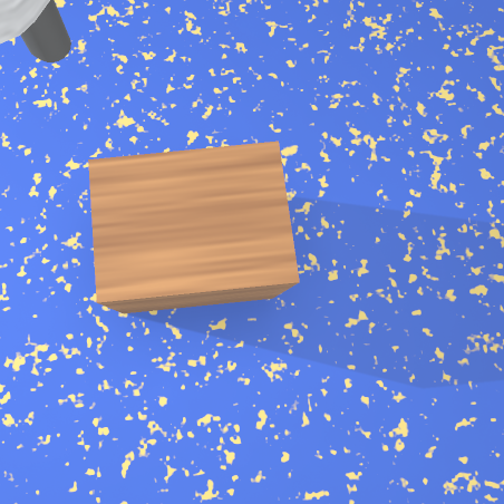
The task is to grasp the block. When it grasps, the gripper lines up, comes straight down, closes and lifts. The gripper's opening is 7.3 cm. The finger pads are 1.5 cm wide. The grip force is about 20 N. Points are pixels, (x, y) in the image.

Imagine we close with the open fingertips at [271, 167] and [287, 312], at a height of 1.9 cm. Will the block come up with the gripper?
Yes
